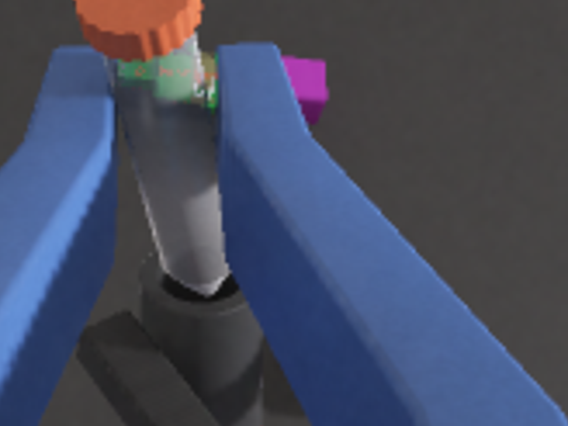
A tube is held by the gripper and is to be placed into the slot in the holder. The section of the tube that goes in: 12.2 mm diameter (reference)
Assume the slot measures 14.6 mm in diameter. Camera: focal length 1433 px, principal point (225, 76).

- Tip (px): (207, 287)
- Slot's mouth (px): (201, 273)
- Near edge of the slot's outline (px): (201, 303)
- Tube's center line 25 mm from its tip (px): (186, 200)
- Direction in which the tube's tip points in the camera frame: [0.12, 0.63, 0.77]
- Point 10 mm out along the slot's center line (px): (201, 225)
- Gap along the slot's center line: 2 mm
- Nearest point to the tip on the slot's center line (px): (201, 264)
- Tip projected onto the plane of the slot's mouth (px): (207, 296)
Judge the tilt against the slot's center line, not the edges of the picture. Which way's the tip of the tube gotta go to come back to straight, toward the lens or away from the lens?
Toward
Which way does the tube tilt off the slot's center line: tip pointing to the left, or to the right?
Right
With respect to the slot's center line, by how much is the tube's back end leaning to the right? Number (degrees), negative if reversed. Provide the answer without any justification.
-7
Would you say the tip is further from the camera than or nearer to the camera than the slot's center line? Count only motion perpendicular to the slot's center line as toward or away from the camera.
Nearer
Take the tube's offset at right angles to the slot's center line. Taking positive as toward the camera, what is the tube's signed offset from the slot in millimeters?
+6 mm
